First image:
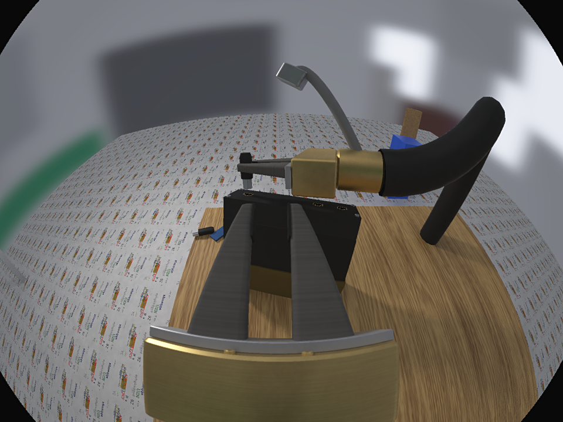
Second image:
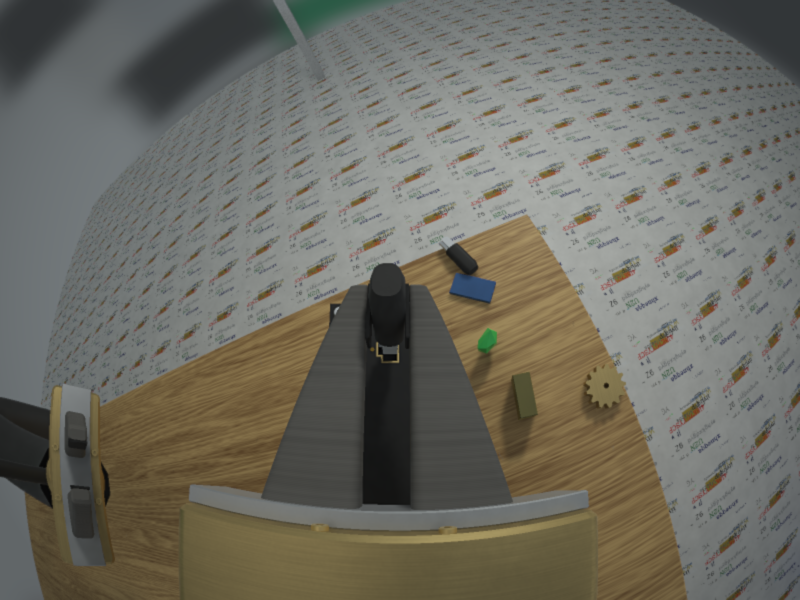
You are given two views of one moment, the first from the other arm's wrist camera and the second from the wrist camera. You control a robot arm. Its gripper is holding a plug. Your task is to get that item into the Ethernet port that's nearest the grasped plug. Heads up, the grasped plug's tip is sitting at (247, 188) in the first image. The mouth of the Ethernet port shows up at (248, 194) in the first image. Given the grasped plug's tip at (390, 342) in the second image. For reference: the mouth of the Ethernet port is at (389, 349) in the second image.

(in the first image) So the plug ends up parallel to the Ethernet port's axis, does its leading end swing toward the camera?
yes
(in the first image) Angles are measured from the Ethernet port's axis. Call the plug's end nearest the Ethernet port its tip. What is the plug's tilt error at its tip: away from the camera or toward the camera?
The tip is off by 3° away from the camera.
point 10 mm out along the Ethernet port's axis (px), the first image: (248, 187)
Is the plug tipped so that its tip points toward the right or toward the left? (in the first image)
Its tip points toward the right.
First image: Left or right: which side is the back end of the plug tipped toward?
Left
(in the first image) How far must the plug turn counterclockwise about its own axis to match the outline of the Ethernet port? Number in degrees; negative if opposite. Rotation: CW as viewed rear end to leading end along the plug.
+3
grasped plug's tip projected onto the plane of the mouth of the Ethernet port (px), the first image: (247, 194)
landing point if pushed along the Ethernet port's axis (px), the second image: (389, 348)
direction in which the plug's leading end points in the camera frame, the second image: [0.00, 0.52, 0.86]
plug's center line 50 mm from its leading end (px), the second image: (386, 282)
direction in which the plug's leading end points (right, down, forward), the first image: [0.03, 0.92, 0.40]
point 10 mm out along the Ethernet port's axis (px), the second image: (391, 343)
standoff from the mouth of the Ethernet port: 8.7 mm
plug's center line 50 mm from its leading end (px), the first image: (245, 154)
